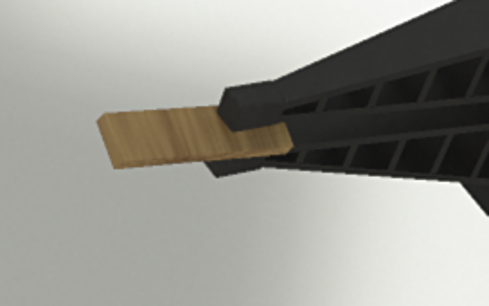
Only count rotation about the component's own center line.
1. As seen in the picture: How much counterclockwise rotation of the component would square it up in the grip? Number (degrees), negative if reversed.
21
